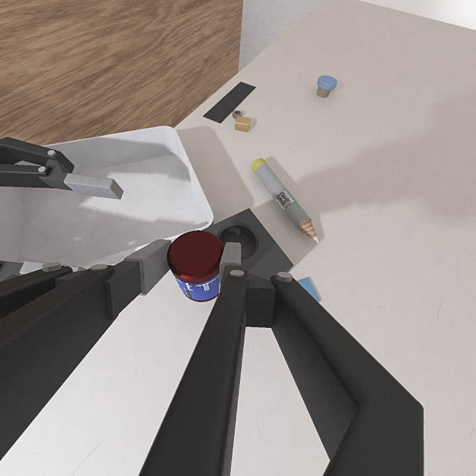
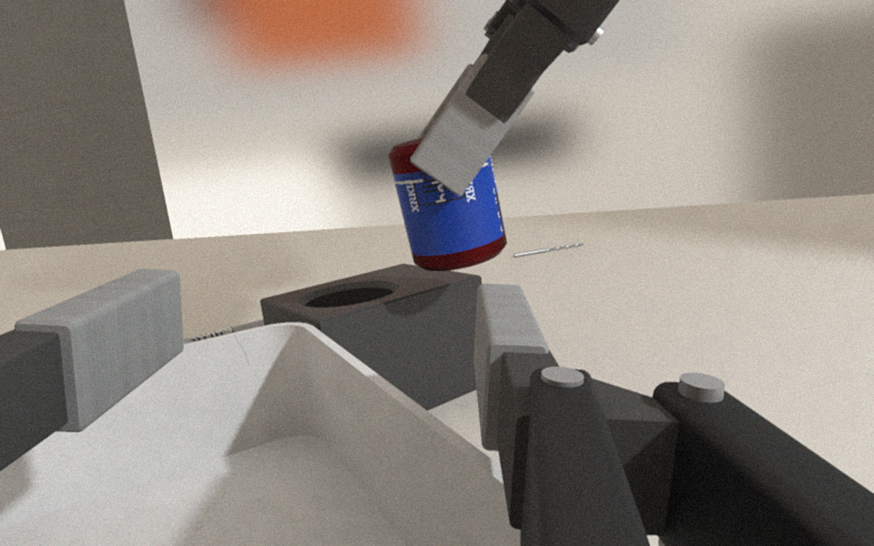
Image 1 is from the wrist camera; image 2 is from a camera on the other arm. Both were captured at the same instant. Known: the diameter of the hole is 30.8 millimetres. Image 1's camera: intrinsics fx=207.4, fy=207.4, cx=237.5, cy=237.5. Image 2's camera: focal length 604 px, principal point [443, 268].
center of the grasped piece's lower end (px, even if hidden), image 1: [203, 280]
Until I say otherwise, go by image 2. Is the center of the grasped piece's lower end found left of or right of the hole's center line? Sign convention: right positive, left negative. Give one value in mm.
+38.0
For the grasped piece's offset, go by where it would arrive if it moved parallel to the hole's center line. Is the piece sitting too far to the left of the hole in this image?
No
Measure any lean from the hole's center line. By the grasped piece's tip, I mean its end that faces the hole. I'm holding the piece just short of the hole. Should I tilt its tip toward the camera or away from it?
Toward the camera.
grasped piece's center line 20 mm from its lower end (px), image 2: [447, 194]
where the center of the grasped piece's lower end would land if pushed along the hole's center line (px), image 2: [465, 294]
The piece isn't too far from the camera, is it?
No, it isn't.
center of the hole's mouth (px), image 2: [349, 293]
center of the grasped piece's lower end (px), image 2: [461, 257]
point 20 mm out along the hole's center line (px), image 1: [240, 226]
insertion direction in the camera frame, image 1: [-0.08, 0.49, 0.87]
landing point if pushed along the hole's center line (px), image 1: [204, 286]
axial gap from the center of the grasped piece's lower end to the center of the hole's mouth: 11.9 mm
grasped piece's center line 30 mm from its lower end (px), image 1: [197, 258]
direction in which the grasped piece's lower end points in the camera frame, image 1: [-0.02, 0.58, 0.82]
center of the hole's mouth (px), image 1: [237, 239]
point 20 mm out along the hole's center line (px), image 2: [340, 236]
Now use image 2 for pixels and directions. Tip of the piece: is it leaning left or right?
Right.
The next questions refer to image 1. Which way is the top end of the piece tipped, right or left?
It's tipped left.
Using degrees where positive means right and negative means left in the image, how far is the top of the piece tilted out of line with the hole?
-3.7°
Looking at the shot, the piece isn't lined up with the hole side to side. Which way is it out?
Left
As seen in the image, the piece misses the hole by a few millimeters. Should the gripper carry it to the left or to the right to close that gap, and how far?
To the right, 23.1 mm
